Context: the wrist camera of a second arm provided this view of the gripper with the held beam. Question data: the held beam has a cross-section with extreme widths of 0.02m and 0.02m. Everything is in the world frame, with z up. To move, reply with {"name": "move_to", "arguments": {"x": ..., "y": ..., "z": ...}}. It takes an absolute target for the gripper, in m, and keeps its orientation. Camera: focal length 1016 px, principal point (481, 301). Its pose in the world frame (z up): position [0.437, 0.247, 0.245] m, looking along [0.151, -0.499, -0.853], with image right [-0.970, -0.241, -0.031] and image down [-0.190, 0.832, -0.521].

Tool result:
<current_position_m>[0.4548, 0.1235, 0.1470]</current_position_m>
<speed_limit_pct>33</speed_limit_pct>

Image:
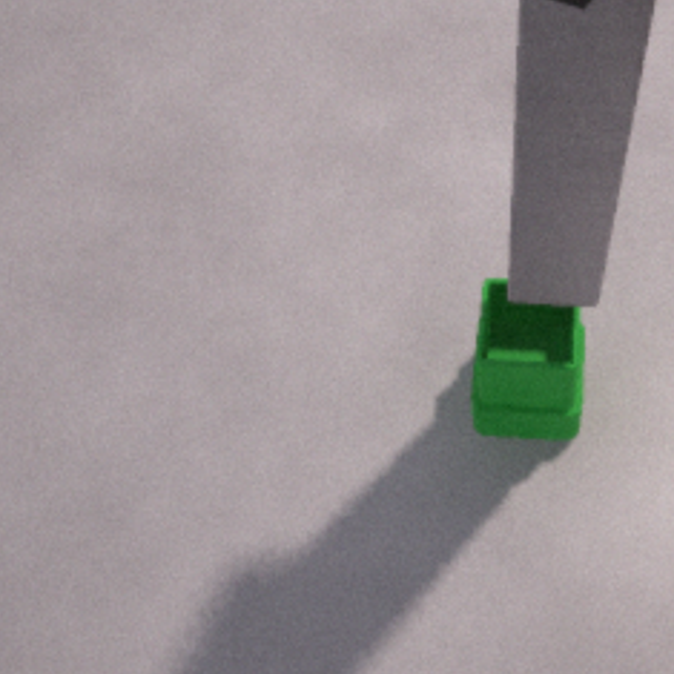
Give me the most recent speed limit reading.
33%

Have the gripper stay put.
{"name": "move_to", "arguments": {"x": 0.4548, "y": 0.1235, "z": 0.1470}}
